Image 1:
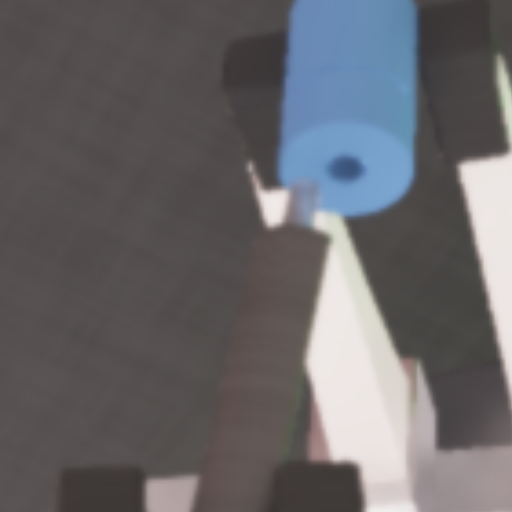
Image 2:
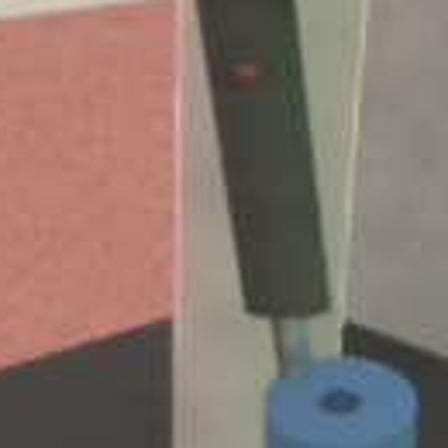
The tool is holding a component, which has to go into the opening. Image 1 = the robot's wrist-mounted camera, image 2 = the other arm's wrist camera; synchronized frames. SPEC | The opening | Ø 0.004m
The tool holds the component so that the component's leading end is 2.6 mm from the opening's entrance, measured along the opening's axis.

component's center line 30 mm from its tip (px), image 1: [254, 414]
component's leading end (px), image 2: [296, 371]
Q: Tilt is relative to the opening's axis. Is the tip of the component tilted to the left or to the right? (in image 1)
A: The tip is tilted to the right.
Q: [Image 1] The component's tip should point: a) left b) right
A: a
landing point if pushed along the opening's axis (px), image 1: [307, 170]
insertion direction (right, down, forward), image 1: [0.09, -0.86, 0.51]
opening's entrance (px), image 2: [339, 400]
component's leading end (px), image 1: [305, 188]
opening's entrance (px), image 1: [345, 170]
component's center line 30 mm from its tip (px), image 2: [253, 58]
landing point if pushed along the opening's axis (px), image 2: [296, 394]
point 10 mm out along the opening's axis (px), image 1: [341, 241]
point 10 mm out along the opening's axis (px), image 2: [341, 309]
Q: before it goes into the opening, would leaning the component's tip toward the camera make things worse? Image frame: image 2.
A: yes
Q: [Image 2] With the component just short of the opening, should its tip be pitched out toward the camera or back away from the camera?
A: Back away from the camera
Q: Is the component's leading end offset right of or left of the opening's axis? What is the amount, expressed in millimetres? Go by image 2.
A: left, 4.1 mm
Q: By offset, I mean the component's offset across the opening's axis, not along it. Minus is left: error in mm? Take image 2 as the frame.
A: -4.1 mm
